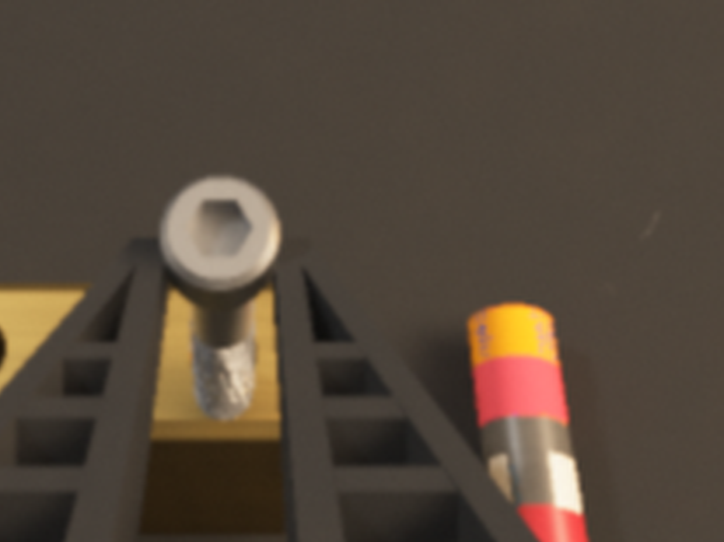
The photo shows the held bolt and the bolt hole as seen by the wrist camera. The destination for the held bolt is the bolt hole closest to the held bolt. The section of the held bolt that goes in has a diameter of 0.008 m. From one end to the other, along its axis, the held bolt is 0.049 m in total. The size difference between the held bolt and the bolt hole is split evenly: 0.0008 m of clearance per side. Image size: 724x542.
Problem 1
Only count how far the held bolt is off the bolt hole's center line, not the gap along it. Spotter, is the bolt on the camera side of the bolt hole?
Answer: Yes
